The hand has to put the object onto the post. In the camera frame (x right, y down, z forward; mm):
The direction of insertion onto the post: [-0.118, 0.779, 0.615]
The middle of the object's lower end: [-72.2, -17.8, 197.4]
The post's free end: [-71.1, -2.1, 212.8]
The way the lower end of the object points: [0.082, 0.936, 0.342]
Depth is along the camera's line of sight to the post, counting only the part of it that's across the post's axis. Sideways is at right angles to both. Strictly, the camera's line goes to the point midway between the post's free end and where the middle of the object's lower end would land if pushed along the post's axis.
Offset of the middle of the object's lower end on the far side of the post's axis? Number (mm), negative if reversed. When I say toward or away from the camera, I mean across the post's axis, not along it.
-1.0
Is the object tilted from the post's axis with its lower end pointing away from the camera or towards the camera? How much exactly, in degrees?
Towards, 21°
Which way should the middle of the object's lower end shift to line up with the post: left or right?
Right
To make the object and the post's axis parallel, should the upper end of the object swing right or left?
Right
